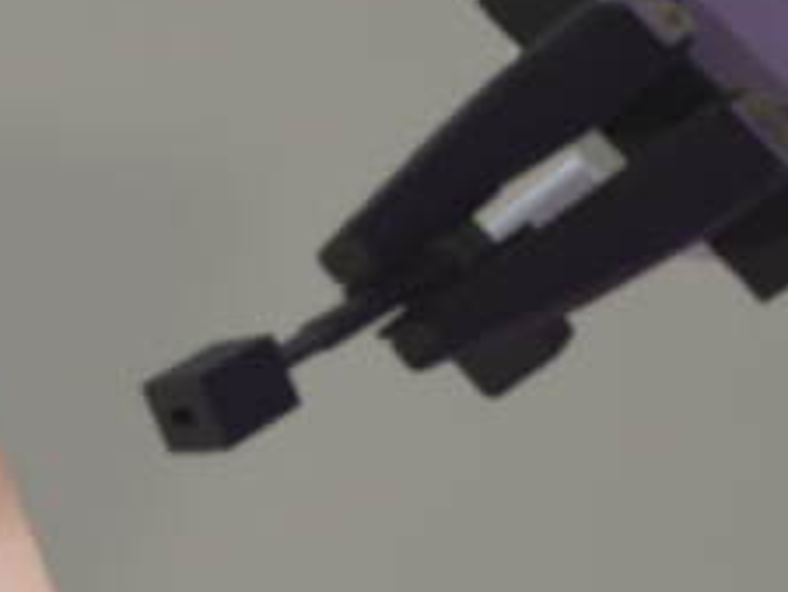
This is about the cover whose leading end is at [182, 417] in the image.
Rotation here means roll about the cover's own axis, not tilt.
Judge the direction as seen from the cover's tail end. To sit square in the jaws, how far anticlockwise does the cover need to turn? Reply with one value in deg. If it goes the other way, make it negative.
-22
